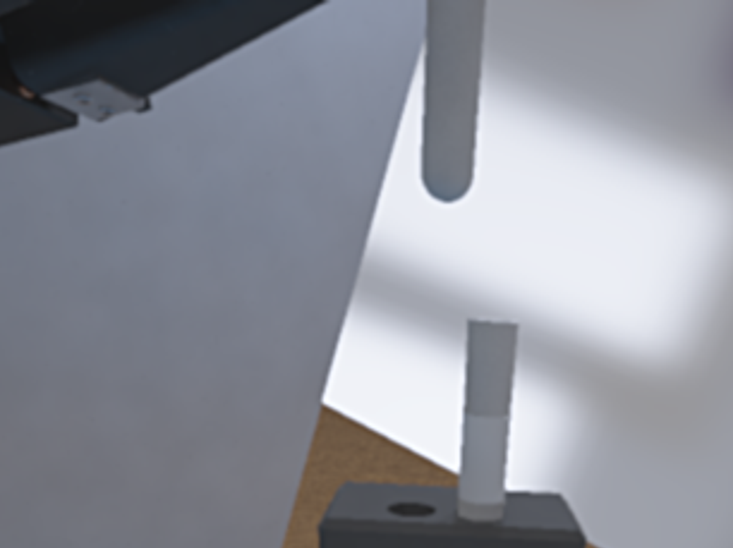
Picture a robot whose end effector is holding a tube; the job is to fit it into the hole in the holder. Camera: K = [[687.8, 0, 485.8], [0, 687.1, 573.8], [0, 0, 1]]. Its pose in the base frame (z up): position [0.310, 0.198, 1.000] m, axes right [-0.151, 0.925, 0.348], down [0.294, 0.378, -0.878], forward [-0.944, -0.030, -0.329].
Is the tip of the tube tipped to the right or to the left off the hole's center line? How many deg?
1° left

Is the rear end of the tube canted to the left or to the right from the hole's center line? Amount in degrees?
1° right

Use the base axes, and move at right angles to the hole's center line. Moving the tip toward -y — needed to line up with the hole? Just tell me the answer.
yes

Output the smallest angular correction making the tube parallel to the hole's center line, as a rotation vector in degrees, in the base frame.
[1, -1, 0]

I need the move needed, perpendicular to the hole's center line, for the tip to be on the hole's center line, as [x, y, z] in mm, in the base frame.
[3.7, -4.3, -1.5]

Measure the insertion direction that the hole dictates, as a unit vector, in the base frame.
[-0.08, 0.27, -0.96]

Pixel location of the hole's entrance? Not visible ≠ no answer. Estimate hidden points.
(411, 509)

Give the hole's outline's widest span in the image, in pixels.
49

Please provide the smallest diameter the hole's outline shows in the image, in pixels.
15

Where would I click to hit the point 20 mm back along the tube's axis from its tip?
(451, 90)

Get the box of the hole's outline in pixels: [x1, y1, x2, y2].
[386, 502, 435, 517]

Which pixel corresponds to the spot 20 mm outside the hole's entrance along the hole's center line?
(413, 428)

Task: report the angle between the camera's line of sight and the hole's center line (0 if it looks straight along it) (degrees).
73

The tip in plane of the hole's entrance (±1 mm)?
no

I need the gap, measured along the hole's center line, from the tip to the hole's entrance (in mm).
68

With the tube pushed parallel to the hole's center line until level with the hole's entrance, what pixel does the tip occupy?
(433, 507)

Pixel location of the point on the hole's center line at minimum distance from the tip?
(420, 199)
